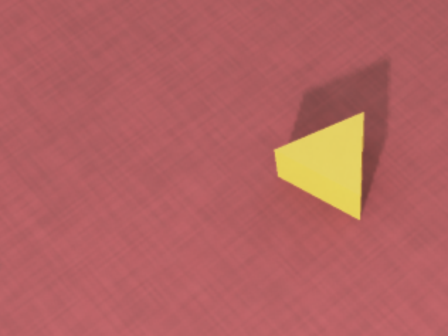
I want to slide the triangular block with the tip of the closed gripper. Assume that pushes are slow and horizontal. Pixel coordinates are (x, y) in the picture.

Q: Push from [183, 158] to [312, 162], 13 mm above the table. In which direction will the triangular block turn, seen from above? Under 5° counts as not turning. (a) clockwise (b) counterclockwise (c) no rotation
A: c
